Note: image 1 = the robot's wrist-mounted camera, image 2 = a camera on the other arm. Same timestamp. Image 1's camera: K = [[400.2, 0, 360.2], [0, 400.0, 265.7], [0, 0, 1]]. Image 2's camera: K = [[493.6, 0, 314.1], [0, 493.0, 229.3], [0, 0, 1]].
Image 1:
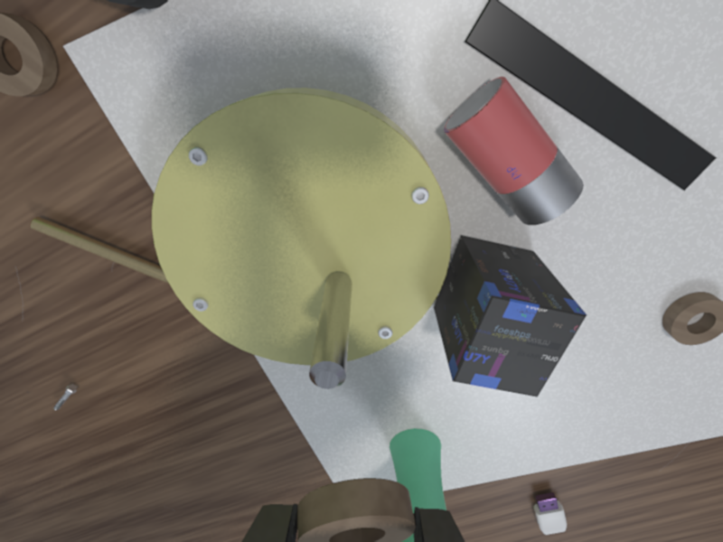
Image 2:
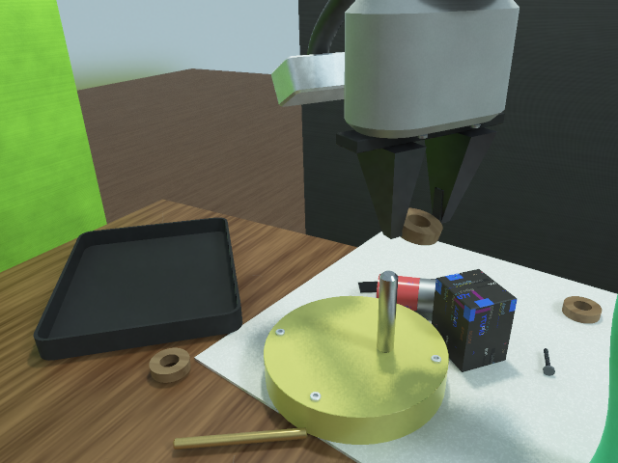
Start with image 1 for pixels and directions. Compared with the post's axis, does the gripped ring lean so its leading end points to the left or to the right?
Left
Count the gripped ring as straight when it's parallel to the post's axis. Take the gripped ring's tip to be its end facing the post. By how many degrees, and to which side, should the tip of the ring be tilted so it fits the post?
8° to the right
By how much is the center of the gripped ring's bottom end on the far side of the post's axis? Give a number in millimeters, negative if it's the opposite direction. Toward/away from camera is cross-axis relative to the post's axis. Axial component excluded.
+9.2
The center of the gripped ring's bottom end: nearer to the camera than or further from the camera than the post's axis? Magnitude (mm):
9.2 mm further
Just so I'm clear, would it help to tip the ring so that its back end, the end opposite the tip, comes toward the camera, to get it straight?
Yes
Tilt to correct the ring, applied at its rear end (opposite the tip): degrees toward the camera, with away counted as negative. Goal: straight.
12°
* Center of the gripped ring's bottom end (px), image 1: [354, 500]
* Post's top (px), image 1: [326, 380]
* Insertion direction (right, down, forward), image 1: [0.02, -0.47, 0.88]
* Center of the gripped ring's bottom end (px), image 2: [415, 231]
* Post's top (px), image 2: [389, 273]
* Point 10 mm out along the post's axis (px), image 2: [389, 258]
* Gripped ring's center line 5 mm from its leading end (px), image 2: [417, 224]
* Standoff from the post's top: 29.2 mm
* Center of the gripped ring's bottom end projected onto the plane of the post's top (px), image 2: [411, 276]
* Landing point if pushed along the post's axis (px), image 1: [357, 405]
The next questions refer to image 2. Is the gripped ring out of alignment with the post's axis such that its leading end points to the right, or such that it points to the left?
Left
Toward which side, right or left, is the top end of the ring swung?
right
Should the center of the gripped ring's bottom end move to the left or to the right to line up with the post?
Left
